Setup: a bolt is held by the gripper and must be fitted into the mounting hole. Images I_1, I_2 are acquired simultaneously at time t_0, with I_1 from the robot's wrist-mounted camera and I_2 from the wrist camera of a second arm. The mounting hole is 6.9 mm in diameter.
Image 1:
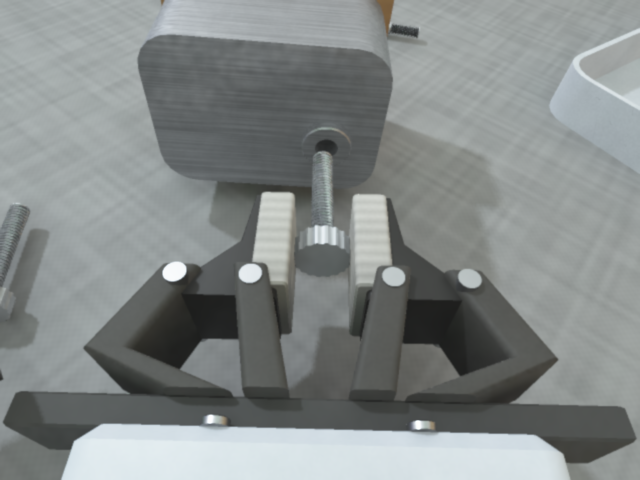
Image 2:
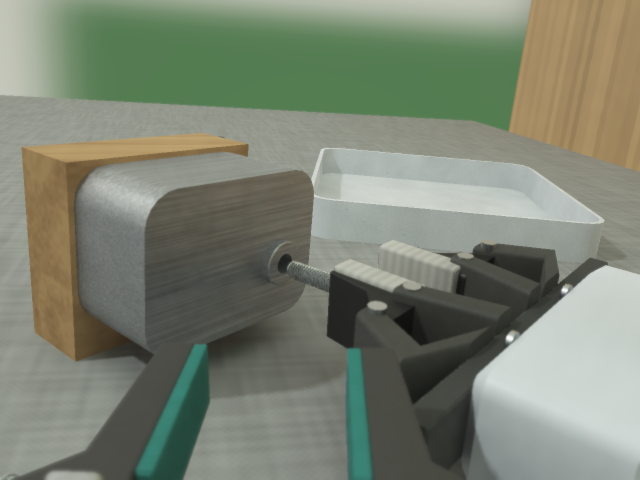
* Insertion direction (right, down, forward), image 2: [-0.76, -0.25, 0.60]
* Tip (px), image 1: (322, 158)
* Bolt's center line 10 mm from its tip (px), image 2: (315, 277)
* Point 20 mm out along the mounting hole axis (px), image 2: (331, 281)
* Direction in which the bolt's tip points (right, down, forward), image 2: [-0.77, -0.24, 0.59]
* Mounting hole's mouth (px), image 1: (326, 148)
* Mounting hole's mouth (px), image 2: (284, 263)
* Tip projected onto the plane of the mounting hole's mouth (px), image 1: (322, 149)
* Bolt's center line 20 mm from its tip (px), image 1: (322, 207)
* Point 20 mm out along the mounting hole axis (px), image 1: (325, 196)

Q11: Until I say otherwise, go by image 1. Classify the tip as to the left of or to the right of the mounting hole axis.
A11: Left

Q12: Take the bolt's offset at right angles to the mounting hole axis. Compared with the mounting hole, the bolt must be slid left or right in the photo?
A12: Right
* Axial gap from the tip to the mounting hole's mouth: 4.2 mm
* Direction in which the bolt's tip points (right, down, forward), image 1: [0.01, -0.78, 0.62]
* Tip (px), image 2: (291, 269)
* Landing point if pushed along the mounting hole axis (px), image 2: (282, 265)

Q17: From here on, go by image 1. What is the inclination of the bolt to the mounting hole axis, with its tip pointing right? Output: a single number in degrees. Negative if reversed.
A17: -1
